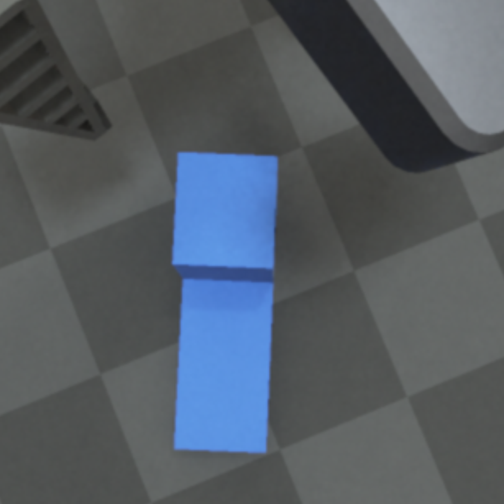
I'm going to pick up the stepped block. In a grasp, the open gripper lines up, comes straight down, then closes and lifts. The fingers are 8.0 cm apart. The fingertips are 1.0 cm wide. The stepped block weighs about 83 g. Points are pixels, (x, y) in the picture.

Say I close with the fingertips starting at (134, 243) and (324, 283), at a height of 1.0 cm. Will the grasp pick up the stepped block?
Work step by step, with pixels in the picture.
Way in: clear.
The fingers overlap it by 3.4 cm from their tips.
Width at the pads: 3.8 cm
Once gripped, the pads press on it about 5° from head-on.
Weight: about 83 g
Center of mass: (227, 261), 0.2 cm horizontally from the middle of where it's gripped
The pads can hold that.
Answer: Yes
